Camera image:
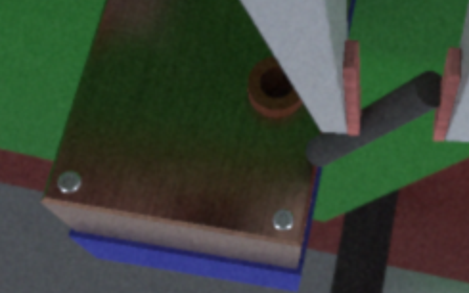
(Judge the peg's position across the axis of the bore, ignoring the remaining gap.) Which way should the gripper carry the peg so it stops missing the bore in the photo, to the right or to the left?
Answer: It should carry it to the left.
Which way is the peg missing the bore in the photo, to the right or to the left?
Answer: It's missing it to the right.
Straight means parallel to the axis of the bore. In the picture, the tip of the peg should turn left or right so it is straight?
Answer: right
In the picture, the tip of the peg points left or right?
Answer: left
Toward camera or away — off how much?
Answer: 17.5 mm toward the camera.
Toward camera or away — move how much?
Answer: 17.5 mm away from the camera.
